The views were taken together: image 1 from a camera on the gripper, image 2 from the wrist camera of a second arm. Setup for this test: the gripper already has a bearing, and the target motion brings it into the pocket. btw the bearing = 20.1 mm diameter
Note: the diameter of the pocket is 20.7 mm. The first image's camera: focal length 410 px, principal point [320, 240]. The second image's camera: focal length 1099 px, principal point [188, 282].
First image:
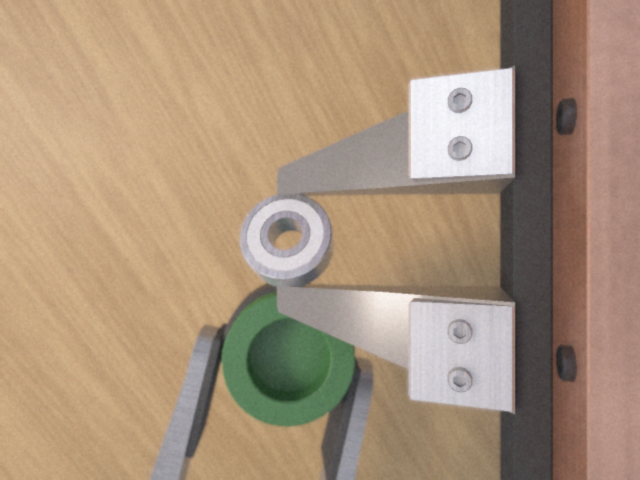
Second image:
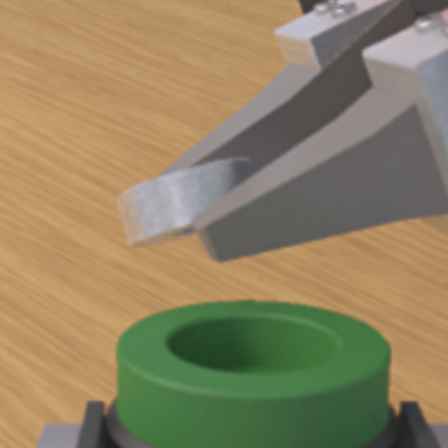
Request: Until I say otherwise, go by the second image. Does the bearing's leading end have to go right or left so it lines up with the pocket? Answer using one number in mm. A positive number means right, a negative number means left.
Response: 7.4
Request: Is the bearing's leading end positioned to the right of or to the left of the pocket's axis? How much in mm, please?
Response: Left, 7.4 mm
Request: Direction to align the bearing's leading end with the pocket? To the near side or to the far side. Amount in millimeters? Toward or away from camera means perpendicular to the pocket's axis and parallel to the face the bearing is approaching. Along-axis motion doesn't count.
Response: Near side, 27.6 mm
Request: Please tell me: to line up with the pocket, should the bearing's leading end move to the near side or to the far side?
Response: Near side
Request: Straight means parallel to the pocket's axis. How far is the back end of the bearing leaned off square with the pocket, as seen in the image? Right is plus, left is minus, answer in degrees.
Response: -16°
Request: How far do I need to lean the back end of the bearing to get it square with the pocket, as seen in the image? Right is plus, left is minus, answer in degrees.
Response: 16°
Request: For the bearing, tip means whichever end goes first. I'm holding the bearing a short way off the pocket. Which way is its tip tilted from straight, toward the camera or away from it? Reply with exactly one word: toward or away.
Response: toward
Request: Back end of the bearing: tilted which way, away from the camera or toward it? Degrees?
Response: Away from the camera, 19°
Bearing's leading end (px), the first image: [290, 246]
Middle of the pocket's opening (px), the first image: [289, 360]
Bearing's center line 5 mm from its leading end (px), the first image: [286, 237]
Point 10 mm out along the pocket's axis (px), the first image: [290, 373]
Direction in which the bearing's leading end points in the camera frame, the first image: [0.10, 0.38, 0.92]
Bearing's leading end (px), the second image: [197, 228]
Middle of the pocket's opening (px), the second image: [252, 341]
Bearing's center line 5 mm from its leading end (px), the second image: [188, 195]
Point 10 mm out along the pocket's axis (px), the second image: [254, 262]
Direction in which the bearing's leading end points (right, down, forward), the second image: [0.27, 0.96, -0.04]
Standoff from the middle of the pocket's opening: 7.0 mm
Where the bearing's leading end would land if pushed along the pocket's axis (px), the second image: [197, 275]
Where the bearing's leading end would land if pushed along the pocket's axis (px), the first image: [290, 245]
